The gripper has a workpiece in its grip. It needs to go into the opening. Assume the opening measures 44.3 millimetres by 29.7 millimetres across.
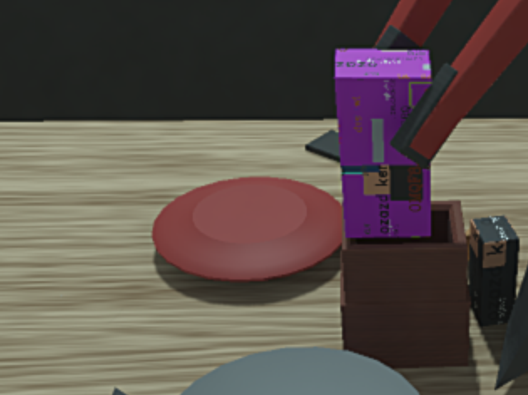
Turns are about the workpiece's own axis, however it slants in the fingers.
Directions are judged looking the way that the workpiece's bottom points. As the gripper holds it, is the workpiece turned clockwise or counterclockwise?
Clockwise
